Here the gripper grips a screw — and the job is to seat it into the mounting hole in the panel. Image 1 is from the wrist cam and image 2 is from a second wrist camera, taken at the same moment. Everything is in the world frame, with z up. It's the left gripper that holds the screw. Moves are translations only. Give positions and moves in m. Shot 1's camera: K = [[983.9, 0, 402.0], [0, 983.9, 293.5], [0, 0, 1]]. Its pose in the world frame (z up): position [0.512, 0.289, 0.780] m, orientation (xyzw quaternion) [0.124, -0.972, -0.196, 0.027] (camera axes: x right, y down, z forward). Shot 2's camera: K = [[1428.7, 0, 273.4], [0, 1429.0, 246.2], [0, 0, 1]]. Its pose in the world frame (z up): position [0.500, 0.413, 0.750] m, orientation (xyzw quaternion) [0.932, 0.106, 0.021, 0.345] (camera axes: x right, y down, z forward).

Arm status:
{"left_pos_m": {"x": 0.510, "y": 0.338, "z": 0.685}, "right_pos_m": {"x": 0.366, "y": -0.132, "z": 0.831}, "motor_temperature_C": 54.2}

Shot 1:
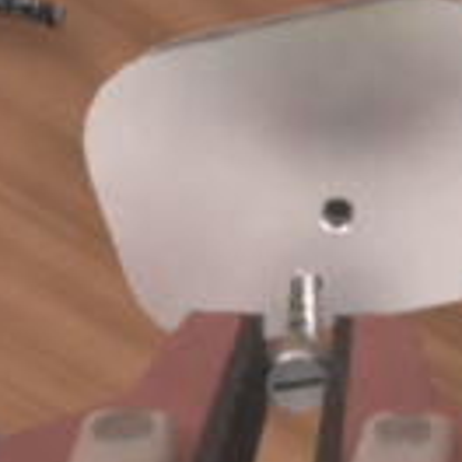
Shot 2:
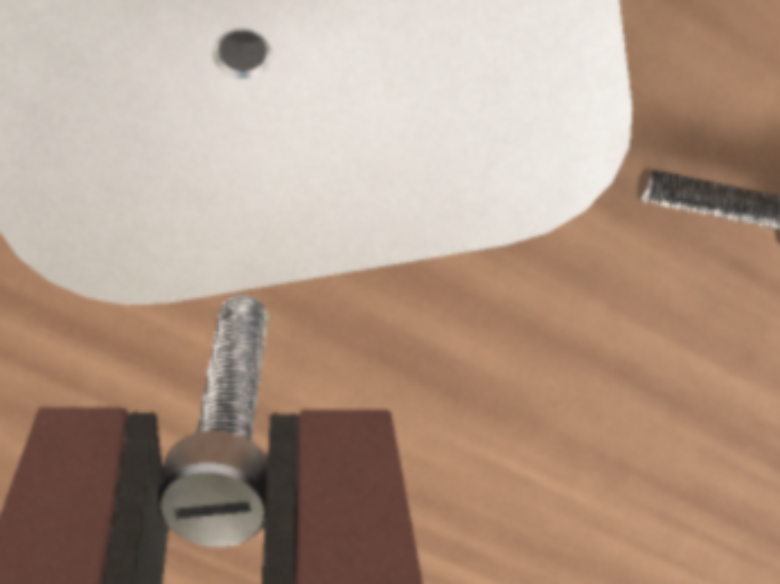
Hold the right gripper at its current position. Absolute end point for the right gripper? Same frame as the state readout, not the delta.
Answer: {"x": 0.366, "y": -0.132, "z": 0.831}
